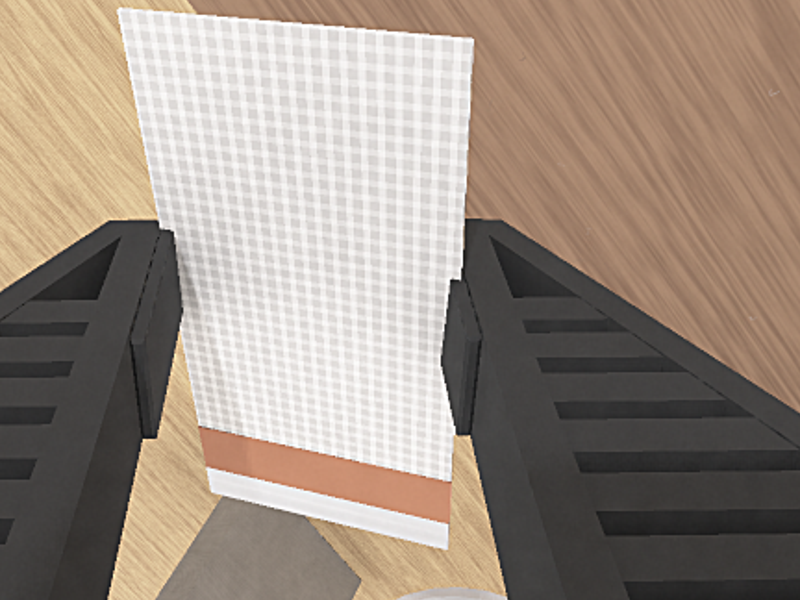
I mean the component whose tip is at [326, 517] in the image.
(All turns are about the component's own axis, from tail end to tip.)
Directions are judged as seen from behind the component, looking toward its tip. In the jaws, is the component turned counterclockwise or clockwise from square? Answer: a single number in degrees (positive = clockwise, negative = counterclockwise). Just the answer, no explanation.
20
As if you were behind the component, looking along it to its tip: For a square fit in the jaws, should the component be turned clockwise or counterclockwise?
Counterclockwise
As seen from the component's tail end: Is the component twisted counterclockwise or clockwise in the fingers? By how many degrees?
Clockwise, 20°
